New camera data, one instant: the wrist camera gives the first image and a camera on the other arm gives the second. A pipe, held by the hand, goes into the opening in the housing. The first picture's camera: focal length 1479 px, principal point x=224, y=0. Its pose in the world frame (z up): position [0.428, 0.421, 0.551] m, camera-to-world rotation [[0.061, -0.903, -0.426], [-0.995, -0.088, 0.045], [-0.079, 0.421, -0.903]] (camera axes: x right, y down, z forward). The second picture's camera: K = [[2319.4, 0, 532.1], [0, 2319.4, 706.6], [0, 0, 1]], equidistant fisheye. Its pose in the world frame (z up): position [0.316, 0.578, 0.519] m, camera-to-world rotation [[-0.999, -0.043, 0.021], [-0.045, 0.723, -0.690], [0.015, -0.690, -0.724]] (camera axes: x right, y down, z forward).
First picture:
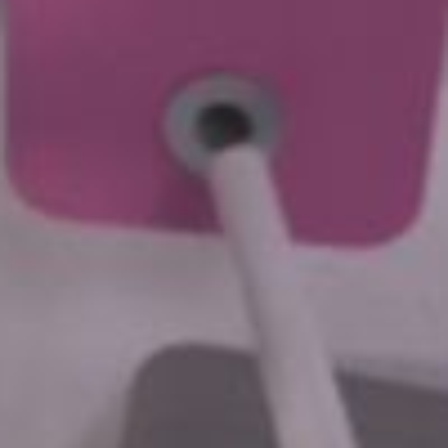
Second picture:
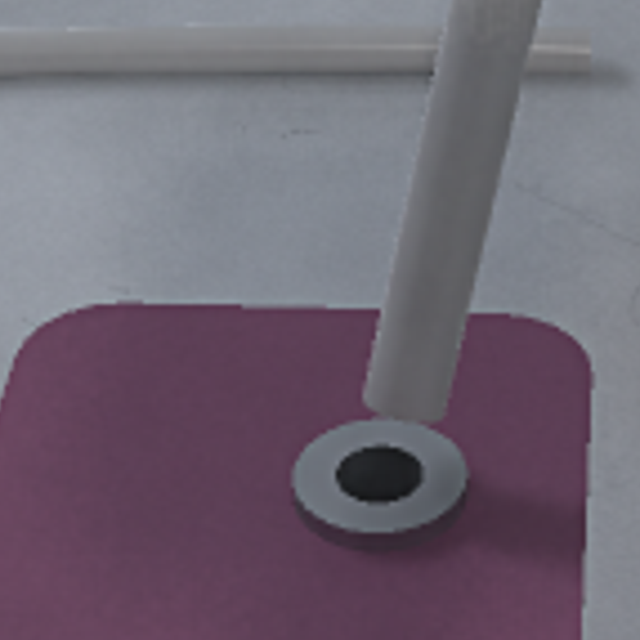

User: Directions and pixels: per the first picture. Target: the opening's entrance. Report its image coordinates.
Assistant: x=223, y=128
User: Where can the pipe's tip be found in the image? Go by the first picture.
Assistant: x=236, y=167
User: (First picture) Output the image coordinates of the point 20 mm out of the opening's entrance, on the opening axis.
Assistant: x=209, y=216
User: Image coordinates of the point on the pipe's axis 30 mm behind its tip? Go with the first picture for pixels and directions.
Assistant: x=293, y=360
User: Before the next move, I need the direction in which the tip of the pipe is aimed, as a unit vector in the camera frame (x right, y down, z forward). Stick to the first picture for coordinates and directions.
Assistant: [-0.19, -0.60, 0.78]
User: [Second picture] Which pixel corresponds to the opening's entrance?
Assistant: x=379, y=474
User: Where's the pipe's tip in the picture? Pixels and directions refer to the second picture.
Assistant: x=403, y=405
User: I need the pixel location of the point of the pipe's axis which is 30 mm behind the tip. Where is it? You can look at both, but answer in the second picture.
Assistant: x=480, y=68
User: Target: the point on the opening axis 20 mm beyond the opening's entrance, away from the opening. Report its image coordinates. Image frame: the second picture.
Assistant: x=372, y=284
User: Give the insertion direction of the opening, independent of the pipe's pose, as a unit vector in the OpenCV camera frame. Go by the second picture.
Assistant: [-0.01, 0.69, 0.72]
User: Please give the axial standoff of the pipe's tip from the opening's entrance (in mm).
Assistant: 6 mm
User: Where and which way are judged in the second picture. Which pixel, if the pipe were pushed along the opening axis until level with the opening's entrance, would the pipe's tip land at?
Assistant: x=405, y=458
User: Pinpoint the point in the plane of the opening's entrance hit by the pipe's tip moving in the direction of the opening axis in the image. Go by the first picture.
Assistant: x=239, y=143
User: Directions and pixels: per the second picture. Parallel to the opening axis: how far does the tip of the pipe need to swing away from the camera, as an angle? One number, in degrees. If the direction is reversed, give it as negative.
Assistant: 15.4
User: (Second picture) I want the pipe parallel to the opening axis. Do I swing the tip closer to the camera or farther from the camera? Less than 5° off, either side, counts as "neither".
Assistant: farther
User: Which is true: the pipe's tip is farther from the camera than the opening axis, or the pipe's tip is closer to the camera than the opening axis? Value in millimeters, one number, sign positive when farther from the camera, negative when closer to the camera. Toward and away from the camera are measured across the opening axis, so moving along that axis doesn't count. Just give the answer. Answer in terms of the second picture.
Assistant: 2
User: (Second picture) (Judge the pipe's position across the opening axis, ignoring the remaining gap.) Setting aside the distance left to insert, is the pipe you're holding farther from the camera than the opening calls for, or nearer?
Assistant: Farther
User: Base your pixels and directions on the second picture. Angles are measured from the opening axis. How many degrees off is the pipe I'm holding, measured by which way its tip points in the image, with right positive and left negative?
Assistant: -13.1°
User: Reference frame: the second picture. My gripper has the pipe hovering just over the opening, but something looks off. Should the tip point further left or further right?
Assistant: Further right.
